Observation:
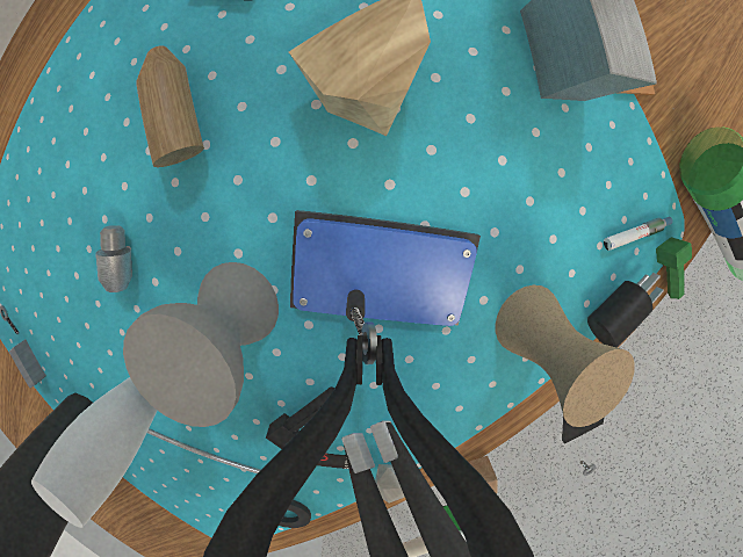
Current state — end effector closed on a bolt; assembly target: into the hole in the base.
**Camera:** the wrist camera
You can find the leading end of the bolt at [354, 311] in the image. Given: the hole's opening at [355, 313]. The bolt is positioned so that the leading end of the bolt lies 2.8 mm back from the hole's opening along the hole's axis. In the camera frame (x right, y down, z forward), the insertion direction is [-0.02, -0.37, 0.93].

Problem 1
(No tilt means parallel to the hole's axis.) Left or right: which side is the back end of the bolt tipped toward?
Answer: Right
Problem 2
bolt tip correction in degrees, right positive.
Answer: 11
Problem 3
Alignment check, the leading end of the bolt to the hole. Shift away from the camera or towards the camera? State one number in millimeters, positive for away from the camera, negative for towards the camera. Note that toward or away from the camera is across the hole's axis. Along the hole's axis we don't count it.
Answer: +2.3
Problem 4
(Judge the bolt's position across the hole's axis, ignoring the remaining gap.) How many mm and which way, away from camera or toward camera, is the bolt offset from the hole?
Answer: 2.3 mm toward the camera.
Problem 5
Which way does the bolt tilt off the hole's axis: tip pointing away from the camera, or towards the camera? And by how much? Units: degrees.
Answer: 3° away
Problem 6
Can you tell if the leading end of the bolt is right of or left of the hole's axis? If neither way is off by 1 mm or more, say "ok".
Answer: ok
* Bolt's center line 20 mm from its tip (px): [364, 333]
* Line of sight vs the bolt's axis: 27°
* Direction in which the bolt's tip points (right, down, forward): [-0.22, -0.32, 0.92]
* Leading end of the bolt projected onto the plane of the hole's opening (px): [354, 308]
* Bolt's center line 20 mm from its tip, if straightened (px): [353, 335]
